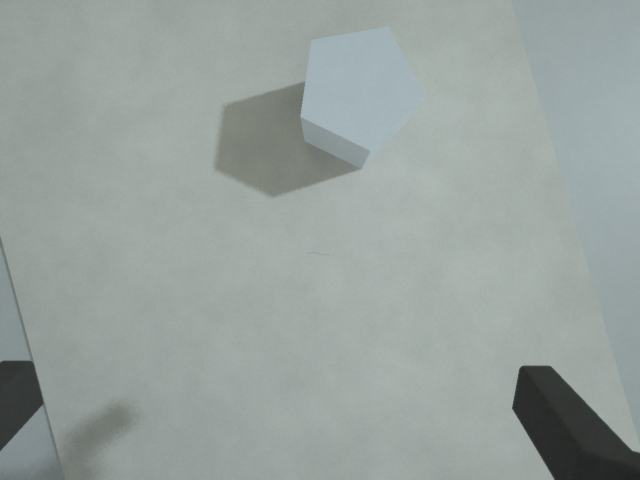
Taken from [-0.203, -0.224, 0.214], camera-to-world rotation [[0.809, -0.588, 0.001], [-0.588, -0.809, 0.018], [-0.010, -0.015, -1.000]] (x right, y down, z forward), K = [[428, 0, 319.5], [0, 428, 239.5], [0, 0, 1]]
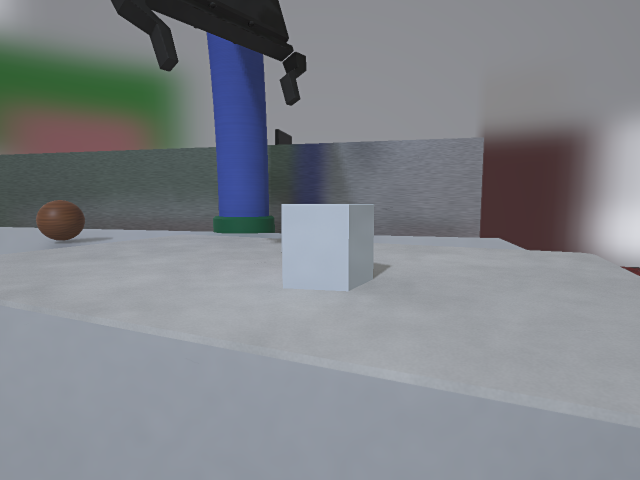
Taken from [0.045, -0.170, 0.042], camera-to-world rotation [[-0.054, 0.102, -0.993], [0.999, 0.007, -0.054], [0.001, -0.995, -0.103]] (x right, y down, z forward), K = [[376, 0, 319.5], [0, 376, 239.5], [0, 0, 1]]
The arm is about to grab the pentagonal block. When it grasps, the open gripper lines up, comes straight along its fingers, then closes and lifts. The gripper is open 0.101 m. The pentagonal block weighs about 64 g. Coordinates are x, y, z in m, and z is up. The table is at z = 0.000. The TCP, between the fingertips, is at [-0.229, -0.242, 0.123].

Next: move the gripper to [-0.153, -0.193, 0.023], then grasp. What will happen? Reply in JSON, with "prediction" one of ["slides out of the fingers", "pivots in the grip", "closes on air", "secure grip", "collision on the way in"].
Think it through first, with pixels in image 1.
Open fingertips: [262, 124] and [487, 125]
Their height above the table: 0.023 m
Way in: clear.
The fingers overlap it by 0.021 m from their tips.
Width at the pads: 0.043 m
Once gripped, the pads press on it about 20° from head-on.
Weight: about 64 g
Center of mass: [355, 102]
The pads can hold that.
Answer: {"prediction": "secure grip"}
